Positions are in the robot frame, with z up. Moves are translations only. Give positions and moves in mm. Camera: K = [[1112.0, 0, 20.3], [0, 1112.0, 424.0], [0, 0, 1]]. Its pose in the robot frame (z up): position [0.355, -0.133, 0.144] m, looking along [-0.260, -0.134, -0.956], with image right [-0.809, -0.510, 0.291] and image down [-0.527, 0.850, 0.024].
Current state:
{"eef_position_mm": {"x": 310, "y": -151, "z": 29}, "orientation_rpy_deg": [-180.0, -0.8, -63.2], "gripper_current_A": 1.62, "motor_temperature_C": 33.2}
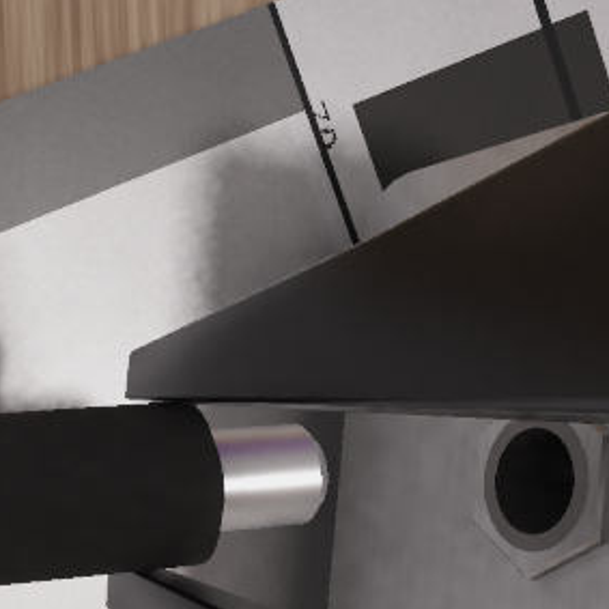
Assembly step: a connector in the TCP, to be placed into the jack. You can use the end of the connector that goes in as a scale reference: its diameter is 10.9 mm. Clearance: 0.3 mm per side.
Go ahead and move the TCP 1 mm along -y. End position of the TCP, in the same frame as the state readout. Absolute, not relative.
{"x": 310, "y": -152, "z": 29}
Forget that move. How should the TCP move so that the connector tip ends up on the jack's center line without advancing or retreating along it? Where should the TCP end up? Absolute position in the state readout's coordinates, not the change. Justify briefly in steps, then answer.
Now at {"x": 310, "y": -151, "z": 29}
Move by {"x": 1, "y": -1, "z": 9}
x: 310 + 1 = 311
y: -151 - 1 = -152
z: 29 + 9 = 38
Final answer: {"x": 311, "y": -152, "z": 38}
